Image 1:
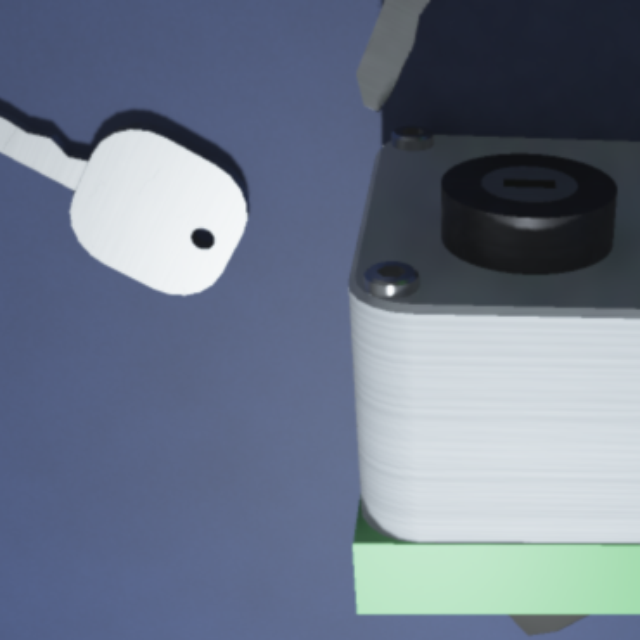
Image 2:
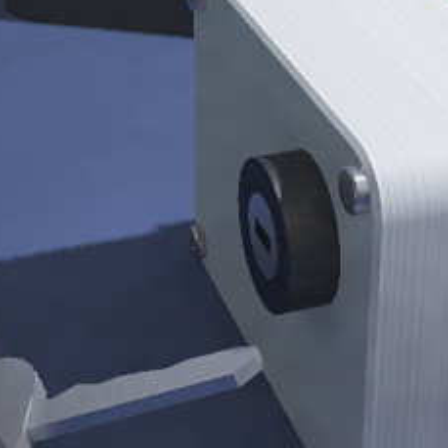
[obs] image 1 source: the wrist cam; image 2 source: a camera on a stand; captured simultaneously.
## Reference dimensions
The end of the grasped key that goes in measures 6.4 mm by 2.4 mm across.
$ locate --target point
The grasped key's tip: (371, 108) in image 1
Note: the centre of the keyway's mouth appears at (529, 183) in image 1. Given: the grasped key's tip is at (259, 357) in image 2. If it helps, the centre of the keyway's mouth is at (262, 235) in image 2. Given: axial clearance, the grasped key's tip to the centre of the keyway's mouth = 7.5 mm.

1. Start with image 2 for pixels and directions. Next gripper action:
Tilt the grasped key's tail end 4 degrees up in the image and 32 degrees towards the camera, pivoting on its tip. Shift the grasped key 16 mm up in the image and 14 mm away from the camera. Then push it straight in.
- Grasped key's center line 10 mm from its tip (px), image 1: (401, 33)
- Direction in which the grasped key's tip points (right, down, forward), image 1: [-0.41, 0.90, 0.15]
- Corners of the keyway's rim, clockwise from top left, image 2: (255, 215), (270, 239), (270, 256), (255, 232)
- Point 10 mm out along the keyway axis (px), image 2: (195, 248)
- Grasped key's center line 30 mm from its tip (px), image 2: (50, 413)
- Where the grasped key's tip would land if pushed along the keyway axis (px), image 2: (312, 345)
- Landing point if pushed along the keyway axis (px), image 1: (373, 165)
